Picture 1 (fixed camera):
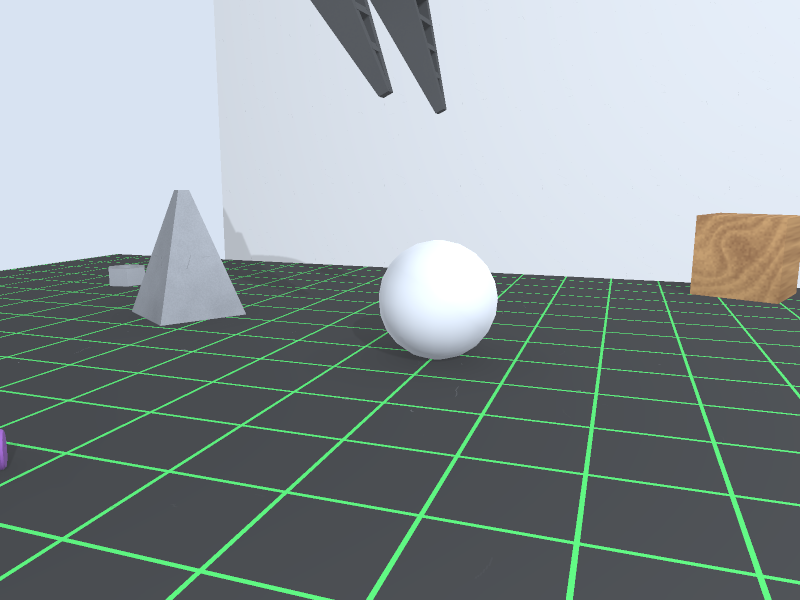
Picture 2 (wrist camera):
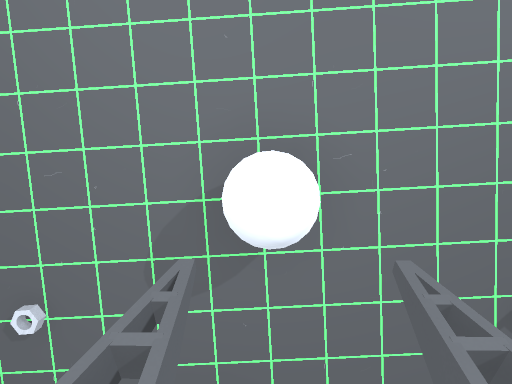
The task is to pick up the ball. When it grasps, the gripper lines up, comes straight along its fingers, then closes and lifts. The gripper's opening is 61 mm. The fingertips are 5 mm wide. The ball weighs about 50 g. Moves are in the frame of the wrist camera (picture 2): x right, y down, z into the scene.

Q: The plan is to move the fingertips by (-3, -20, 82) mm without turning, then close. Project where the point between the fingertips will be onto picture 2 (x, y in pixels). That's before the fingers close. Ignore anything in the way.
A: (272, 196)

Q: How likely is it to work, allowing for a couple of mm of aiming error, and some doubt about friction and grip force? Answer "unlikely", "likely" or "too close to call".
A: likely

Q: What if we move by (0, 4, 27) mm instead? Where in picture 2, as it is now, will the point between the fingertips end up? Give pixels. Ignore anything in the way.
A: (286, 260)

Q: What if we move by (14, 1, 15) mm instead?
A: (329, 259)
